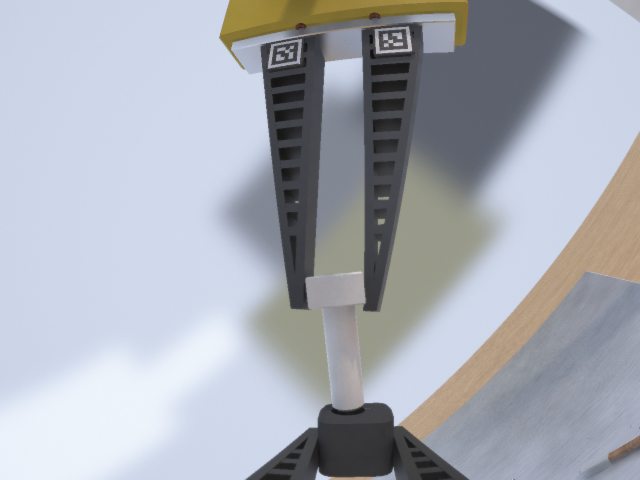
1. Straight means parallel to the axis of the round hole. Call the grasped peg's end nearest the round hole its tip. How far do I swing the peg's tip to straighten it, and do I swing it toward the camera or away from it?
5°, toward the camera
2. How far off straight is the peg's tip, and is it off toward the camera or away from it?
5°, away from the camera
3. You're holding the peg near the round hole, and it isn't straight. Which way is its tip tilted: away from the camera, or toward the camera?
away
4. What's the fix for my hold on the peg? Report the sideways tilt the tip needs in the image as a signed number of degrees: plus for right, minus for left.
-5°
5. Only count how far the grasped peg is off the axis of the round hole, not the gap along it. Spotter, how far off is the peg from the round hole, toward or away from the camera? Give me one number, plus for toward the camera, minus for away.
-2.7 mm
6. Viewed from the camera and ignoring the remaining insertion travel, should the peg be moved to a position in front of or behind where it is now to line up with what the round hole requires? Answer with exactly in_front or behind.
in_front
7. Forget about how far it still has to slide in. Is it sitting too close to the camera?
No
